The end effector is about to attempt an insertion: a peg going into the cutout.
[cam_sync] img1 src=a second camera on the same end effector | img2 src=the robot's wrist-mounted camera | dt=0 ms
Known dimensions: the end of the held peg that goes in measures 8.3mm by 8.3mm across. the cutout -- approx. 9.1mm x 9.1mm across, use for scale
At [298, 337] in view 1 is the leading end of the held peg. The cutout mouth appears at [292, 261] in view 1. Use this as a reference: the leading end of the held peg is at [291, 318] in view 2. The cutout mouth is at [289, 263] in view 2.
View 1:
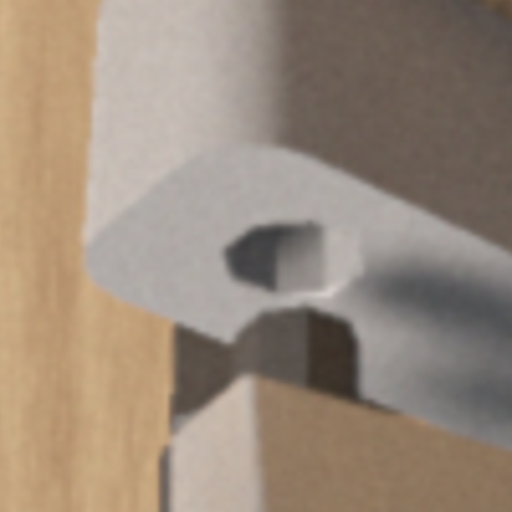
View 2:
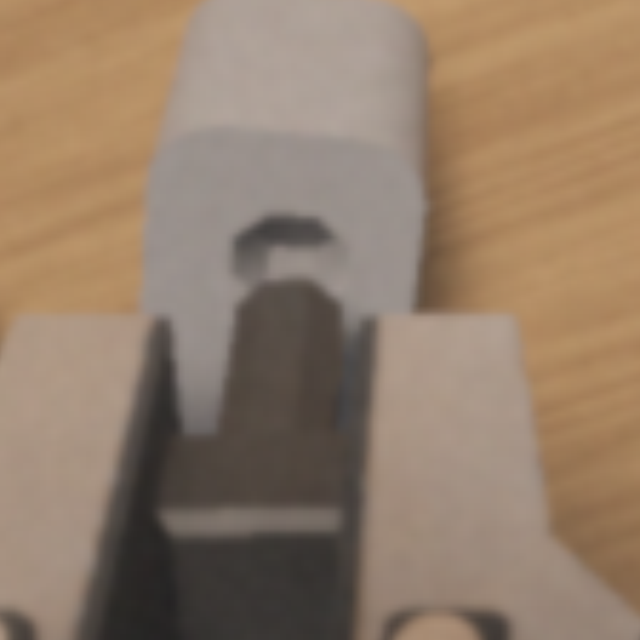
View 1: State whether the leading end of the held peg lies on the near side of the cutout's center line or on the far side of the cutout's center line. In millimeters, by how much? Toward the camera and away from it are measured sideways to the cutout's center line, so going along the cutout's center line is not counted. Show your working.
View 1: tip at [298, 337], cutout at [292, 261]
View 2: tip at [291, 318], cutout at [289, 263]
Let g be the gap along the axis, d the offset away from view 1's camera, and s the offset to the right in view 1
s ≈ 0.4 mm
In view 1 it looks 5.2 mm out along the axis: 0.83 g + 0.55 d = 5.2
In view 2 it looks 0.7 mm across the axis (right is positive): -0.77 d + 0.64 s = 0.7
Solving: g = 6.6 mm, d = -0.6 mm
Answer: 0.6 mm to the near side
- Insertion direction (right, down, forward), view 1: [-0.01, -0.89, 0.45]
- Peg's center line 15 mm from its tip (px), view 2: [274, 456]
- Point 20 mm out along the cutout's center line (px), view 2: [264, 441]
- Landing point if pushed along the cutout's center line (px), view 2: [298, 263]
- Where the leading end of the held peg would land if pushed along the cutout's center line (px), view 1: [298, 257]

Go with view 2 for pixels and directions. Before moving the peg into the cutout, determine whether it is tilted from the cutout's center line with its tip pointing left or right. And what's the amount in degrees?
1° left
